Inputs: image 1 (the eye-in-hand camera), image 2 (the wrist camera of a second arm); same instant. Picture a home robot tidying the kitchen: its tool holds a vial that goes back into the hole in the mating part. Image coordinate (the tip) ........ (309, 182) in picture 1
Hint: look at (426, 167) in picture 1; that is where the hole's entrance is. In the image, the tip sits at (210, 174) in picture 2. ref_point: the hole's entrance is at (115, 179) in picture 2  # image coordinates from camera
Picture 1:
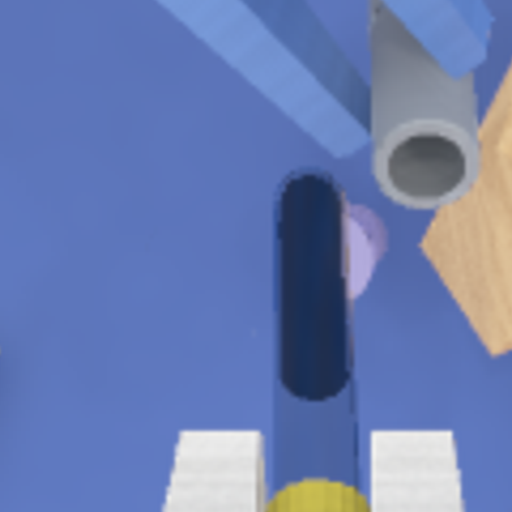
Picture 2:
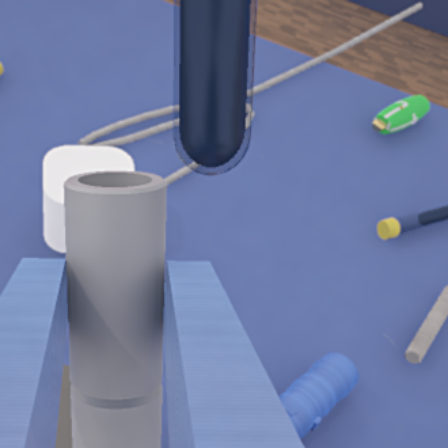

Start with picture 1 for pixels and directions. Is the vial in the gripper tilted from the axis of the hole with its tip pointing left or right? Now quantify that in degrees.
1° left
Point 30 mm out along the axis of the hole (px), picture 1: (437, 347)
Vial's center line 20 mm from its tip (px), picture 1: (312, 300)
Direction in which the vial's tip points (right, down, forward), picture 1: [-0.04, -0.77, 0.63]
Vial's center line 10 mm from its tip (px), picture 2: (213, 74)
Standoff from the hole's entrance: 0.0022 m
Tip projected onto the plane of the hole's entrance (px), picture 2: (209, 194)
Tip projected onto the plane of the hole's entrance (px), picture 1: (309, 170)
